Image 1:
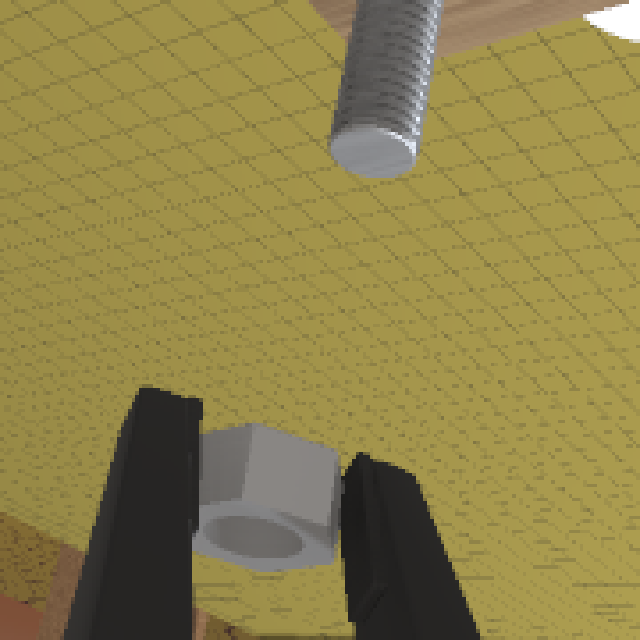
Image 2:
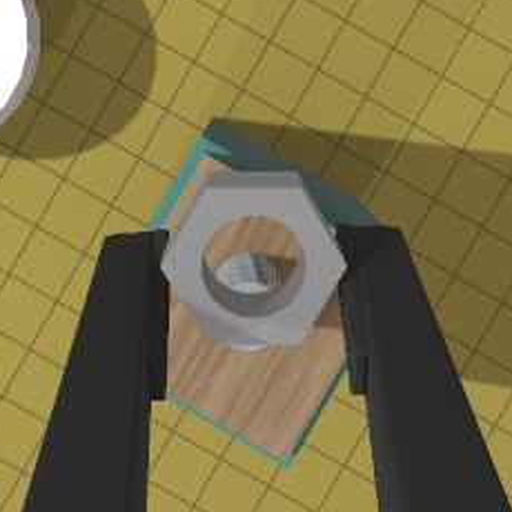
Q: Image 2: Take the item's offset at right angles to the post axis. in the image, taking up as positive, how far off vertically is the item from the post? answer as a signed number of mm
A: +17 mm

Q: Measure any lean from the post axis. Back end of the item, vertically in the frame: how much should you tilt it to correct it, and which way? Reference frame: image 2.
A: 6.7°, up

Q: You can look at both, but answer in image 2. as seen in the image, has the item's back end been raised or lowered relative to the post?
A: it's been lowered.

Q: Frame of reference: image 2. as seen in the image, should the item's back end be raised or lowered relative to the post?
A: it should be raised.
